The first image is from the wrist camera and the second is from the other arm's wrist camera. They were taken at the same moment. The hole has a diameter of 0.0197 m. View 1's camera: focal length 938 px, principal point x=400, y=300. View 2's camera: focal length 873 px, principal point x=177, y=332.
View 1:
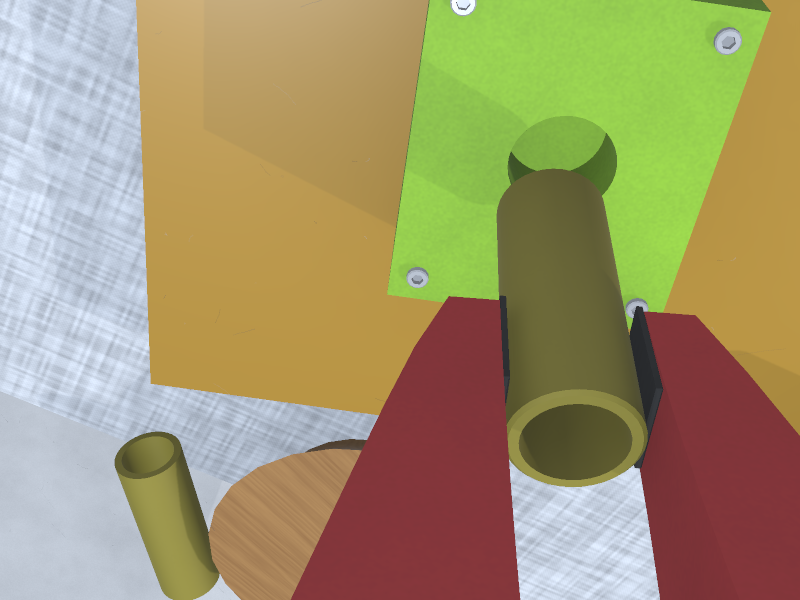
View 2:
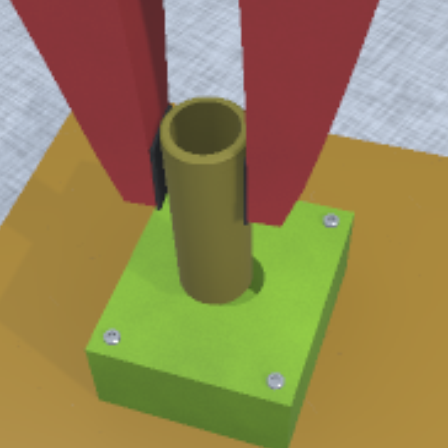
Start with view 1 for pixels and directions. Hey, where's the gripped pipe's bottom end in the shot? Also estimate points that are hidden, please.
x=550, y=214
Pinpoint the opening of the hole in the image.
x=562, y=166
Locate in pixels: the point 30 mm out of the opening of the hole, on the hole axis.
x=576, y=254
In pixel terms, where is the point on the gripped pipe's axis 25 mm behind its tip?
x=560, y=303
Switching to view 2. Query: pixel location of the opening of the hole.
x=228, y=276
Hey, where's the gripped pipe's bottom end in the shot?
x=215, y=273
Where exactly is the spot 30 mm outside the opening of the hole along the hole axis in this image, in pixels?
x=226, y=201
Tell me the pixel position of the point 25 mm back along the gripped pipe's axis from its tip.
x=211, y=214
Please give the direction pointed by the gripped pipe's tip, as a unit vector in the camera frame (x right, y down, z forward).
[0.08, 0.50, 0.86]
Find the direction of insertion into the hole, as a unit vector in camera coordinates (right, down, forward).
[0.06, 0.56, 0.83]
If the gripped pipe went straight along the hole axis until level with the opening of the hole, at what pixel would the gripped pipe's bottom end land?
x=216, y=292
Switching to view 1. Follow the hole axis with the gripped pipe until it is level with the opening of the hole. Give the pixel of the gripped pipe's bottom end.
x=547, y=193
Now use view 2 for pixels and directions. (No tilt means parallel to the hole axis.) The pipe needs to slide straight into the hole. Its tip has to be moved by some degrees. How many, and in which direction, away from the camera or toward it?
3.9 degrees, toward the camera.
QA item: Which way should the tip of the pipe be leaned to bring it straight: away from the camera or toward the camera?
The tip should be leaned 3.9° toward the camera.
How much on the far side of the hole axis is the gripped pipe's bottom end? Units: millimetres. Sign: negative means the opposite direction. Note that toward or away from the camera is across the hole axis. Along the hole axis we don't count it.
-5.0
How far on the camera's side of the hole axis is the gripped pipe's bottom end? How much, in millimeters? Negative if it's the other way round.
5.0
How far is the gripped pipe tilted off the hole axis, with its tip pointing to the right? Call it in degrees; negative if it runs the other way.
0.8
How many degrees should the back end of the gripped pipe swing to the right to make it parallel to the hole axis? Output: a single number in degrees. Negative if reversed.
0.8
